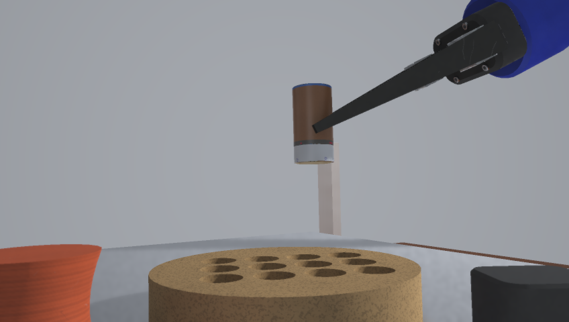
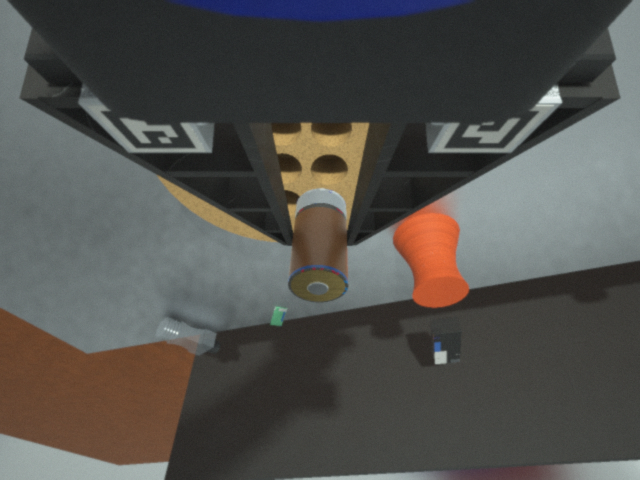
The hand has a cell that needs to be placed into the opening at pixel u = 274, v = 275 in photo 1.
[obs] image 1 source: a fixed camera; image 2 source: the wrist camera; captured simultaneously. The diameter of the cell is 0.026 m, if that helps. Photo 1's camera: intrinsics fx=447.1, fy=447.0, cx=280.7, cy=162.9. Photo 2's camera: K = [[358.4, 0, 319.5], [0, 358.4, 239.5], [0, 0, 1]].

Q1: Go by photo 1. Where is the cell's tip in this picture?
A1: (314, 163)
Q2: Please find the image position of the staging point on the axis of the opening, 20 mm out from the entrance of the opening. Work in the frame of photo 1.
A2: (273, 242)
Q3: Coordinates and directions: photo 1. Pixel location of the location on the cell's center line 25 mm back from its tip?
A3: (312, 125)
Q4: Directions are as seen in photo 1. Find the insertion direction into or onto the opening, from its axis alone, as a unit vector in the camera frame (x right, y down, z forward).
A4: [0.02, 1.00, -0.05]
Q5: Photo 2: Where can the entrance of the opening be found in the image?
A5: (329, 170)
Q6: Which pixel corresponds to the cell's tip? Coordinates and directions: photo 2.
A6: (321, 207)
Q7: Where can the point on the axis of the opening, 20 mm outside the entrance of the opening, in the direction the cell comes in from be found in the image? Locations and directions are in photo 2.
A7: (329, 188)
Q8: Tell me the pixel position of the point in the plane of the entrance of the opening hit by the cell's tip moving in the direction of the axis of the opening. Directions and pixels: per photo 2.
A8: (321, 134)
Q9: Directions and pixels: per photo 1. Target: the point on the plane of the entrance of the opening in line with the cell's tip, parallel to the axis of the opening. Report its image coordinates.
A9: (316, 271)
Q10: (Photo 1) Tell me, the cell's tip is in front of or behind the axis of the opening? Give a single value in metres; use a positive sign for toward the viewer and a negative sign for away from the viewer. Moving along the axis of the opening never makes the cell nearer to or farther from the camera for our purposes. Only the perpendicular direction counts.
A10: -0.0116
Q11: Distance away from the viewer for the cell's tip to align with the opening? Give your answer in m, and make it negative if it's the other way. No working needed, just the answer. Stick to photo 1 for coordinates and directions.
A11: -0.0116
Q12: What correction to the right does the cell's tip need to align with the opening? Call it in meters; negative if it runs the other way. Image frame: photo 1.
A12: -0.0268
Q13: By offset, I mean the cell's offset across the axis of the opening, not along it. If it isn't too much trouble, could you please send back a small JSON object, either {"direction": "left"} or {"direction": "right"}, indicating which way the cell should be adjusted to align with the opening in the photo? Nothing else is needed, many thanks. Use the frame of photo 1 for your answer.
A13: {"direction": "left"}
